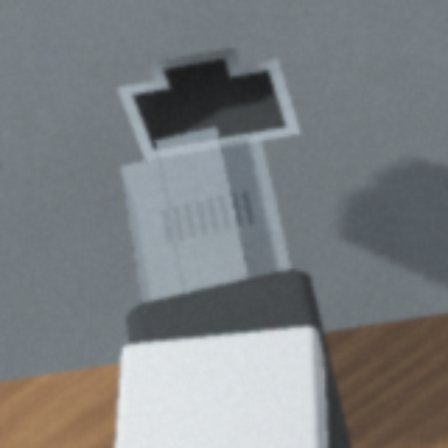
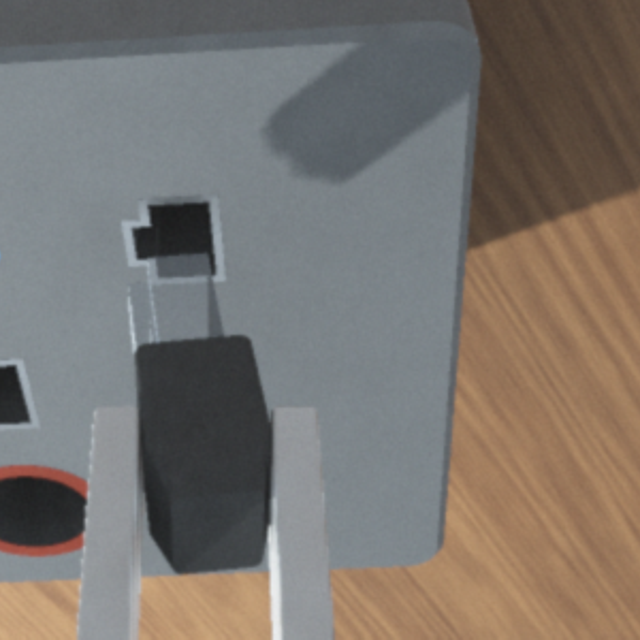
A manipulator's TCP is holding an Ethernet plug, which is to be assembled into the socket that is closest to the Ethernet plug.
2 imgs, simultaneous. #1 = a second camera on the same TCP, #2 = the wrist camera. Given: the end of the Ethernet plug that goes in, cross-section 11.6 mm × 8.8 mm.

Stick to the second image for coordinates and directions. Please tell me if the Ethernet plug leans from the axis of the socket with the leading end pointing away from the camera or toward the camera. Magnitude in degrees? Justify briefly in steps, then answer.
Leading end at (178, 295)
30 mm back along its center line: (212, 500)
If it were straight, that would be at (172, 532)
The difference has a component of 27.8 px toward the camera
At about 6.13 px/mm, that's 27.8 / 6.13 = 4.5 mm
Its tail end leans asin(4.5 / 30) = 9° that way, so its leading end points away from the camera
Final answer: Away, 9°
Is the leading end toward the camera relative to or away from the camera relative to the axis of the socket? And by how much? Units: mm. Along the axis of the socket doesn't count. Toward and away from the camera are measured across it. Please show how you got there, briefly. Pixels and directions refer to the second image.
The second image: leading end at (178, 295), socket at (183, 240)
The first image: leading end at (196, 172), socket at (210, 110)
Let g be the gap along the axis, d the offset away from the second image's camera, and s the offset to the right in the second image
s ≈ -0.4 mm
In the second image it looks 6.1 mm out along the axis: 0.71 g + 0.71 d = 6.1
In the first image it looks -1.0 mm across the axis (right is positive): -0.99 d + 0.15 s = -1.0
Solving: g = 7.6 mm, d = 0.9 mm
Final answer: Away, 0.9 mm
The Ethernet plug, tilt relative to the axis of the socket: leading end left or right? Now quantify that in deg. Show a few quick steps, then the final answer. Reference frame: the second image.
Leading end at (178, 295)
30 mm back along its center line: (212, 500)
If it were straight, that would be at (172, 532)
The difference has a component of 38.5 px right
At about 10.74 px/mm, that's 38.5 / 10.74 = 3.6 mm
Its tail end leans asin(3.6 / 30) = 7° that way, so its leading end points left
Final answer: Left, 7°
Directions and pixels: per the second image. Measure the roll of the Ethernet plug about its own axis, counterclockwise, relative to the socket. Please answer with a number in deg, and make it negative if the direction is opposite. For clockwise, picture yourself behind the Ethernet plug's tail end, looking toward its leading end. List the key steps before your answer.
Across its leading end, its midline runs from (138, 299) to (217, 292)
Matched to the socket, that would run from (138, 301) to (217, 290)
So it's rolled about 4° clockwise
Final answer: -4
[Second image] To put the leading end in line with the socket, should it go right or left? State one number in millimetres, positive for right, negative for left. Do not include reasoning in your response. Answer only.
+0.4
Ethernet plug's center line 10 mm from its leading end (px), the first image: (216, 271)
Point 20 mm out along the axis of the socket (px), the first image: (207, 290)
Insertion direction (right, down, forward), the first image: [0.00, -0.65, 0.76]
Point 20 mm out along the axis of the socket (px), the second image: (180, 377)
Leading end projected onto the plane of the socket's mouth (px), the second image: (179, 246)
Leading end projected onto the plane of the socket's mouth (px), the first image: (198, 108)
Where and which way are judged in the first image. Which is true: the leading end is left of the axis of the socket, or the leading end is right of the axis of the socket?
Left
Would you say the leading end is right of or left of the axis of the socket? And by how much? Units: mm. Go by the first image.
Left, 1.0 mm
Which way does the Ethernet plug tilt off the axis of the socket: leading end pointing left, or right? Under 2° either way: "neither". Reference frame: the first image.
Left
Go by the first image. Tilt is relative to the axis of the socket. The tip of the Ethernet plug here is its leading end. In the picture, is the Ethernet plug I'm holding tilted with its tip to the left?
Yes
